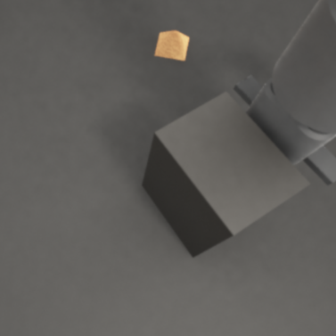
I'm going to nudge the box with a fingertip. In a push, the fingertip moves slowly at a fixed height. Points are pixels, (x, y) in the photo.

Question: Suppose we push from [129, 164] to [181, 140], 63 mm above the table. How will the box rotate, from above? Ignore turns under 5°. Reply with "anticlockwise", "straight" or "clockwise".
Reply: clockwise
